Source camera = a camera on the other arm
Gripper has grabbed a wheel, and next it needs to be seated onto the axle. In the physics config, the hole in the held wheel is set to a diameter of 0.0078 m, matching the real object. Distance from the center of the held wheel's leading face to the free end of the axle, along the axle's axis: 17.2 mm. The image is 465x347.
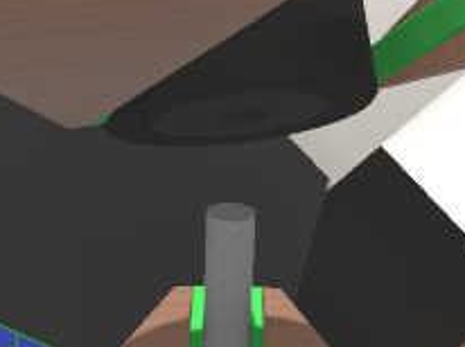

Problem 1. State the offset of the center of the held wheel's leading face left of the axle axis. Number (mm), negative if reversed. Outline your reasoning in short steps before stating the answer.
Leading end at (239, 117), axle at (231, 211)
Gap along the axis ≈ 17.2 mm
Pushed straight on, it lands at (235, 232)
Its miss has a component of 4.9 px right
Scale that way ≈ 6.69 px/mm
Offset = 4.9 / 6.69 = 0.7 mm
Final answer: -0.7
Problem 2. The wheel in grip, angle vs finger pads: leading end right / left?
left
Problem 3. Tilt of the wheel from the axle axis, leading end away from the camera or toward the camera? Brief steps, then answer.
If it were straight, the wheel would be seen about 75° from end-on
It's seen about 103° from end-on
Its back end leans 103 - 75 = 28° away from the camera, so its leading end points toward the camera
Final answer: toward
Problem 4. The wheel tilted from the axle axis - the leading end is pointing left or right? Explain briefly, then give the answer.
Leading end at (239, 117)
10 mm back along its center line: (231, 49)
If it were straight, that would be at (242, 46)
The difference has a component of 11.2 px left
At about 7.17 px/mm, that's 11.2 / 7.17 = 1.6 mm
Its back end leans asin(1.6 / 10) = 9° that way, so its leading end points right
Final answer: right
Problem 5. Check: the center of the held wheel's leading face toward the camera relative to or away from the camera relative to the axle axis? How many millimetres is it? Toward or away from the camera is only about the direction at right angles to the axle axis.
toward, 7.6 mm
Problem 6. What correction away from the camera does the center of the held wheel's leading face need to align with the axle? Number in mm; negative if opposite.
7.6
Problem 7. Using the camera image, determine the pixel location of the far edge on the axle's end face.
(231, 202)
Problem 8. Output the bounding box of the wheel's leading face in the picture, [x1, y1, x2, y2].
[100, 75, 379, 147]
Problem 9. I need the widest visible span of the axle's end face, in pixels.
49 px
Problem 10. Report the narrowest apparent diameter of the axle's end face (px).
19 px
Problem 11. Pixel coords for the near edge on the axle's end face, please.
(230, 221)
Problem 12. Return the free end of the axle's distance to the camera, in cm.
11.9 cm
